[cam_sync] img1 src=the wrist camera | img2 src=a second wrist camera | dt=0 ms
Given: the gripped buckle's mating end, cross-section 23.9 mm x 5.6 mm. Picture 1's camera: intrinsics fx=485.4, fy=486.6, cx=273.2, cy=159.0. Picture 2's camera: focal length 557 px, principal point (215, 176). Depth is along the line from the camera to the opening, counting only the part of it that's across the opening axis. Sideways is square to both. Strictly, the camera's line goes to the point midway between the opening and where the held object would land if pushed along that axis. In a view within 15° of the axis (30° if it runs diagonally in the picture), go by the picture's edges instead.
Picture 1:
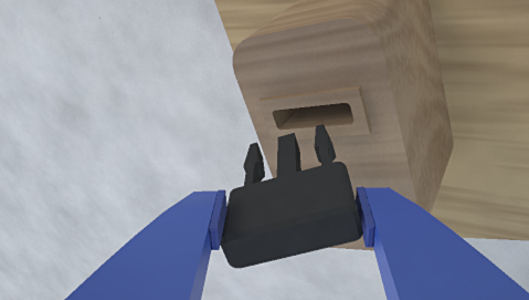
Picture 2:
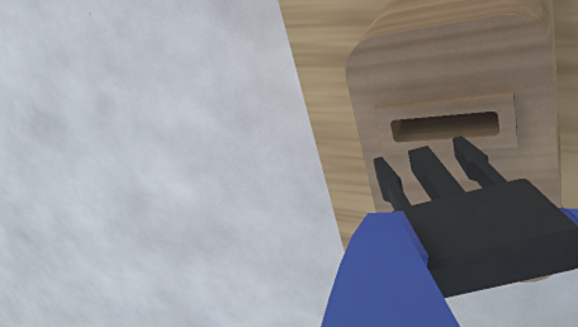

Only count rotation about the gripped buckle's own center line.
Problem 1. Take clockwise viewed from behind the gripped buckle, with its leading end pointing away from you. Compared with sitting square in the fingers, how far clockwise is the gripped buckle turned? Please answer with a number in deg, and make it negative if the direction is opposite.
-15

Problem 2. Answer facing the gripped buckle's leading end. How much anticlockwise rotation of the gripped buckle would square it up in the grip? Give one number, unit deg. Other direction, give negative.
15

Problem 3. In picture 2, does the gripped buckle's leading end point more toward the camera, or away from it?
away
